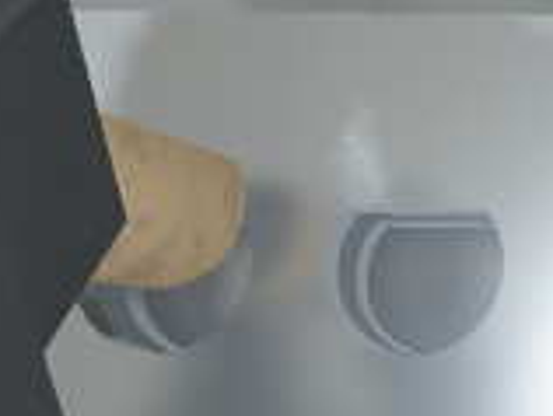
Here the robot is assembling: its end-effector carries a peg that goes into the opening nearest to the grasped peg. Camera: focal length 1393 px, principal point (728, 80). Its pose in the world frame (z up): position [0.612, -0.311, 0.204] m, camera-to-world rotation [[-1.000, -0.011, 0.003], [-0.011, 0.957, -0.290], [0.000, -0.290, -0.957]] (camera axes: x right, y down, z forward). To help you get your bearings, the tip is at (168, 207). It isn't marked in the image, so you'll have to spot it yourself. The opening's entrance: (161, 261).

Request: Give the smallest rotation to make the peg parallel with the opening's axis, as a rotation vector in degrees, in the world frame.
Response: [0, -5, 0]
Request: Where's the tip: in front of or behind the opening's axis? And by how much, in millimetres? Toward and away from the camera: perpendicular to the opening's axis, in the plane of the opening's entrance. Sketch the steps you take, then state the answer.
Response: Tip at (168, 207), opening at (161, 261)
Gap along the axis ≈ 8.2 mm
Pushed straight in, it lands at (194, 215)
Its miss has a component of 16.6 px toward the viewer
Scale that way ≈ 8.07 px/mm
Offset = 16.6 / 8.07 = 2.1 mm
Final answer: In front, 2.1 mm
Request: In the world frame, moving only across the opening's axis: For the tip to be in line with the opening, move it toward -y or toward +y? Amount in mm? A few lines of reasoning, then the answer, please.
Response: Move toward the bottom of the picture ≈ 6.4 mm, along [0.23, 0.97, -0.08]
Move away from the viewer ≈ 2.1 mm, along [0.97, -0.23, 0.02]
y: 6.4 × 0.97 + 2.1 × -0.23 = 5.7 mm
Final answer: +y, 5.7 mm
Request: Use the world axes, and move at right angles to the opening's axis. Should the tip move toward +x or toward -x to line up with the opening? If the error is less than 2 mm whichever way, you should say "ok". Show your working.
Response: Move toward the bottom of the picture ≈ 6.4 mm, along [0.23, 0.97, -0.08]
Move away from the viewer ≈ 2.1 mm, along [0.97, -0.23, 0.02]
x: 6.4 × 0.23 + 2.1 × 0.97 = 3.5 mm
Final answer: +x
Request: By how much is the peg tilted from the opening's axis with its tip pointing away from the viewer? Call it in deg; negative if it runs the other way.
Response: -5
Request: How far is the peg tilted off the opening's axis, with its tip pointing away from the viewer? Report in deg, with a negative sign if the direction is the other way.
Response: -5
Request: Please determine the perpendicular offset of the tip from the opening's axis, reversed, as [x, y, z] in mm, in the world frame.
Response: [3.5, 5.7, -0.5]
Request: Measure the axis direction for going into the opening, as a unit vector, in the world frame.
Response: [0.00, -0.08, -1.00]
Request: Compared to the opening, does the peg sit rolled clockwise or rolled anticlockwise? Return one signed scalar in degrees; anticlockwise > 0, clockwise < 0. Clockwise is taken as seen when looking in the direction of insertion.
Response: +1
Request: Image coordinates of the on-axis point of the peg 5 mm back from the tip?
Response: (147, 201)
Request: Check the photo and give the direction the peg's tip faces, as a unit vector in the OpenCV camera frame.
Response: [0.08, 0.21, 0.97]
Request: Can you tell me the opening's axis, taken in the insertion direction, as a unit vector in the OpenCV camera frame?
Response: [0.00, 0.21, 0.98]
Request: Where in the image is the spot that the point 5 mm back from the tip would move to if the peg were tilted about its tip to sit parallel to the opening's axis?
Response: (150, 201)
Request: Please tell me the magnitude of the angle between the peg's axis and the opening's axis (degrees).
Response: 5°
